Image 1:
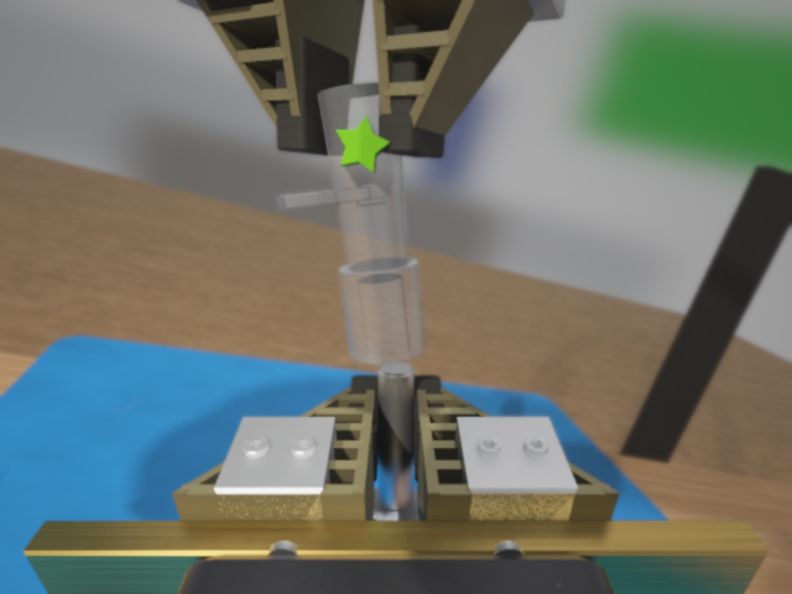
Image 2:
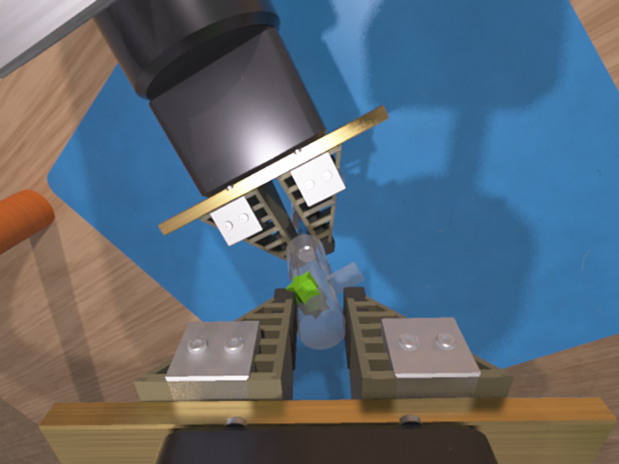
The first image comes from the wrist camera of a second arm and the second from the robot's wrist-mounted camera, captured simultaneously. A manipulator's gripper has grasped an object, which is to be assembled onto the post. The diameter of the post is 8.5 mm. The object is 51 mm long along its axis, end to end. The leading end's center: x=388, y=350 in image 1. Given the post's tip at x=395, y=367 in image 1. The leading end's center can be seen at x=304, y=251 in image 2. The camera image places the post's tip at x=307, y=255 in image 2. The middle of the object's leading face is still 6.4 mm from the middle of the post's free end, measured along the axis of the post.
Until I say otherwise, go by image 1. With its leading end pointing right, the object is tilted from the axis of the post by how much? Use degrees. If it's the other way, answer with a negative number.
6.1
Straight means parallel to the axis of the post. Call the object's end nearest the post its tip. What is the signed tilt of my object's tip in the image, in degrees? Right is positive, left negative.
6.1°
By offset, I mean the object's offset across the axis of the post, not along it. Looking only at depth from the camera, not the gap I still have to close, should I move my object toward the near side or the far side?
Toward the far side.
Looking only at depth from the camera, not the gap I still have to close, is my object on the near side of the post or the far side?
It's on the near side.
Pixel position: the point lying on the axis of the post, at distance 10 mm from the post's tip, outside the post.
x=395, y=325
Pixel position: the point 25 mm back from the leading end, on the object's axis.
x=374, y=232
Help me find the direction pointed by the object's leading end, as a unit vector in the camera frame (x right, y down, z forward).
[0.11, 0.96, 0.26]
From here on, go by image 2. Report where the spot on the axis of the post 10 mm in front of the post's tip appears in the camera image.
x=308, y=268
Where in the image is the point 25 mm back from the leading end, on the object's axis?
x=312, y=282
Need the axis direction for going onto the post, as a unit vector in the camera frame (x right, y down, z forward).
[-0.03, -0.47, 0.88]
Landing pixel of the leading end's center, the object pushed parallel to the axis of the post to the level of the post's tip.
x=304, y=243
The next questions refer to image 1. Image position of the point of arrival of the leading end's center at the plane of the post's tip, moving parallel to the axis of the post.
x=388, y=378
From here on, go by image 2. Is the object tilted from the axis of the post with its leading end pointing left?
yes
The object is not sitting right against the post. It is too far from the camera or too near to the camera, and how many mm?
Too near to the camera, by 6.1 mm.
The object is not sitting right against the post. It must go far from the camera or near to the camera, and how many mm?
Far from the camera, by 6.1 mm.
